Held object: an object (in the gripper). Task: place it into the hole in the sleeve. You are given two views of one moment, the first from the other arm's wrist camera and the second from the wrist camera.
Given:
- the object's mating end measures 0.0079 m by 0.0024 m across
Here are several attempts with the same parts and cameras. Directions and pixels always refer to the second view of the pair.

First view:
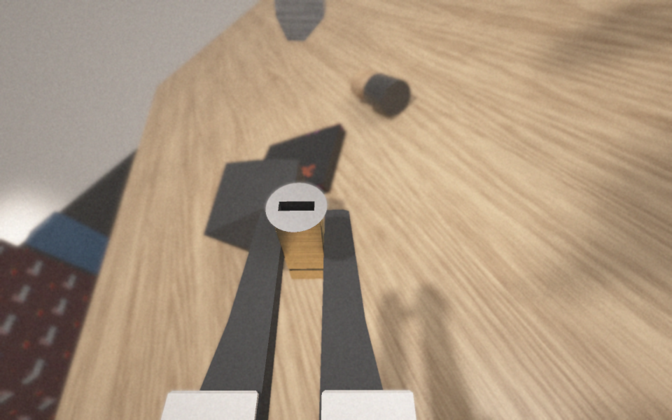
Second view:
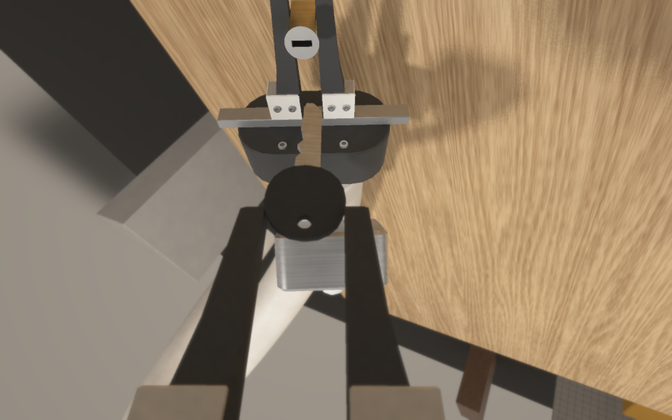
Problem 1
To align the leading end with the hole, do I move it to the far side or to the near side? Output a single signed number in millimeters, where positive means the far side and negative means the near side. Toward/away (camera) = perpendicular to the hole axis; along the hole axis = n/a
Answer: 1.7
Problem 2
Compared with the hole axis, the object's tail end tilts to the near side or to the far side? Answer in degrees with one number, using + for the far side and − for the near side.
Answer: 3.8
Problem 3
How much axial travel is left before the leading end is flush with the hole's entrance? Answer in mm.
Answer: 36.4 mm

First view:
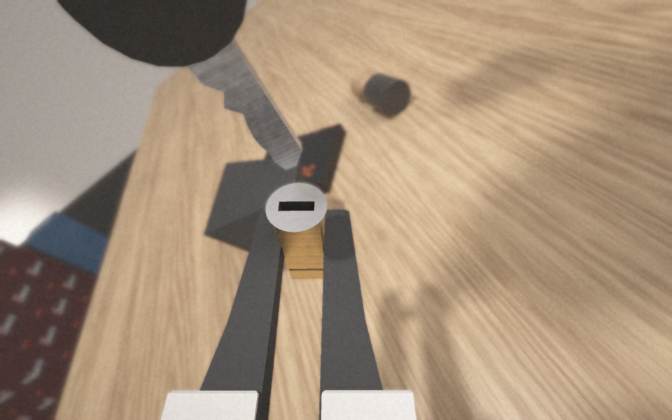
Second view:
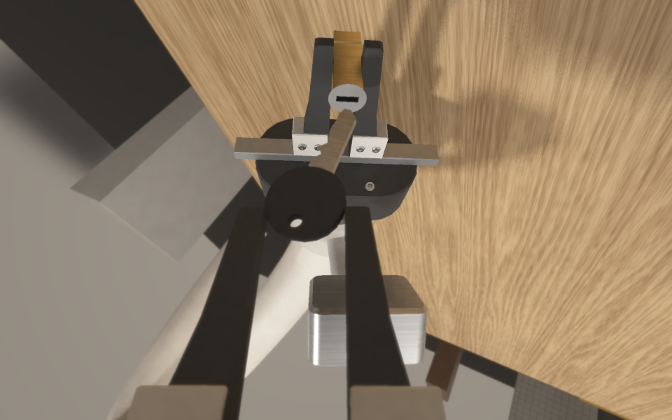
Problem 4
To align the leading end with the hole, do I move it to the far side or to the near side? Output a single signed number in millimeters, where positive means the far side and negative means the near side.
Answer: 3.8
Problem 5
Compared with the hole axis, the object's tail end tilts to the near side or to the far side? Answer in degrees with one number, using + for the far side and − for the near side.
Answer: -1.5
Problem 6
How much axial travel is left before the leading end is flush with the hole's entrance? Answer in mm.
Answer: 9.6 mm

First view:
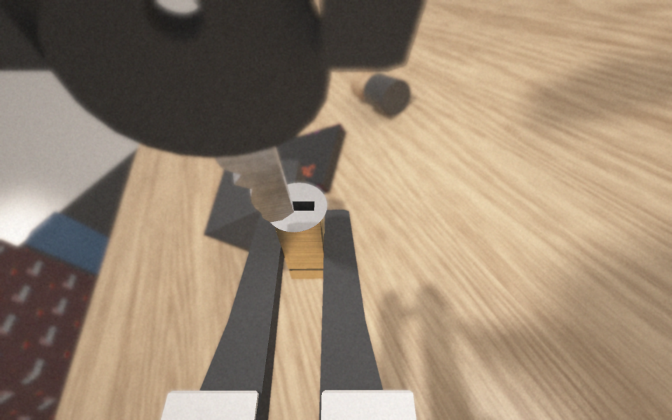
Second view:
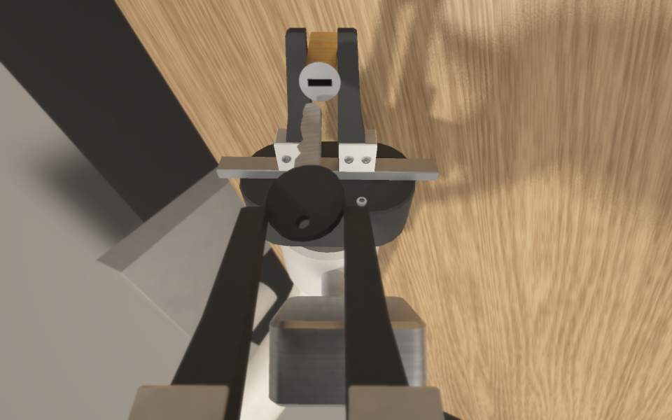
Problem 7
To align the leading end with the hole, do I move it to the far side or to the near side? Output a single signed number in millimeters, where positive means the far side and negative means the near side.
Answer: -6.3
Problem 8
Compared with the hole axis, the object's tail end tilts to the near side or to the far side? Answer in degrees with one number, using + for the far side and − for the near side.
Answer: 13.1
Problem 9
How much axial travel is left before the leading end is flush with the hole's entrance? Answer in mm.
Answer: 4.5 mm

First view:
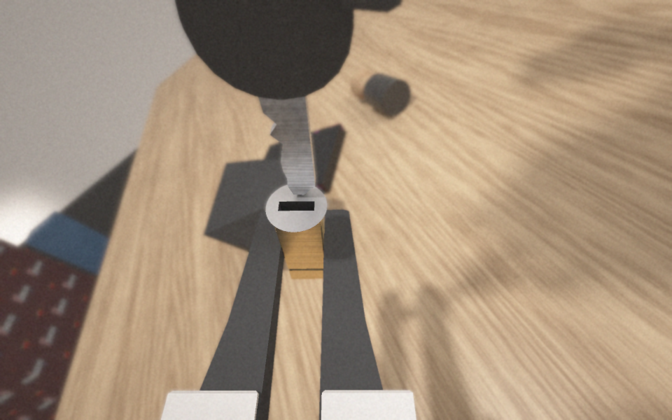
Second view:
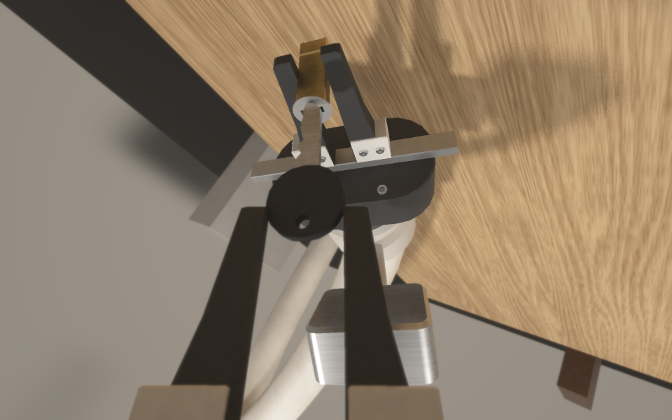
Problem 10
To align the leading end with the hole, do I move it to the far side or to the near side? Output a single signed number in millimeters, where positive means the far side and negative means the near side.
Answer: 3.6
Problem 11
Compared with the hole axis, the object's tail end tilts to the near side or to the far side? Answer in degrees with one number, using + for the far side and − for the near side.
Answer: 0.0
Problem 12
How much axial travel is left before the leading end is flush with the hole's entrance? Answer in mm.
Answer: 1.1 mm

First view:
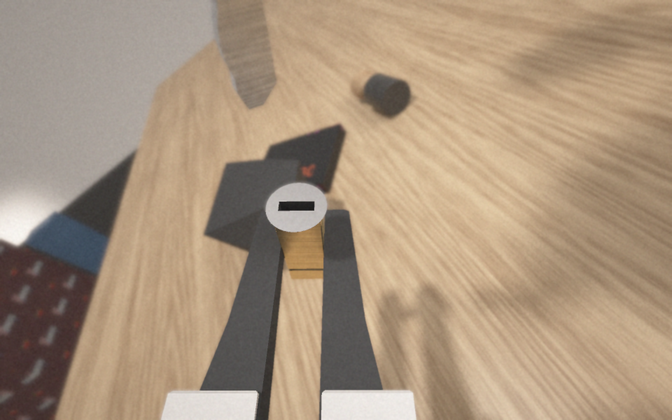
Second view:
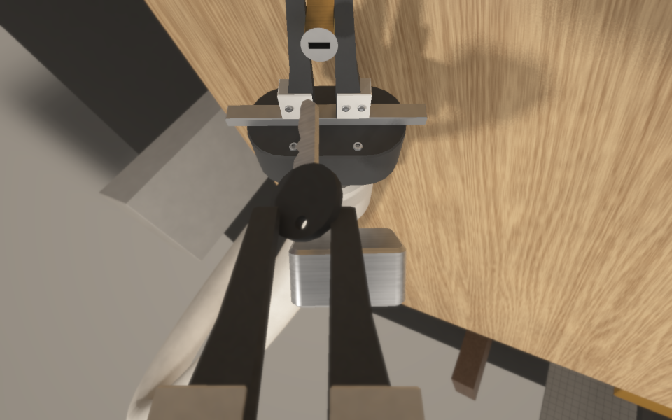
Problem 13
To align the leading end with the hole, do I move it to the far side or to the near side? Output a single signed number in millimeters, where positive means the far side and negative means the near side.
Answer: -0.9
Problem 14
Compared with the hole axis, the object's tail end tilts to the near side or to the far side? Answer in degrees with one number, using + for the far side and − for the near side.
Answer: 2.4
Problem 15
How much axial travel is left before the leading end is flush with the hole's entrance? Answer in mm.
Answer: 27.3 mm
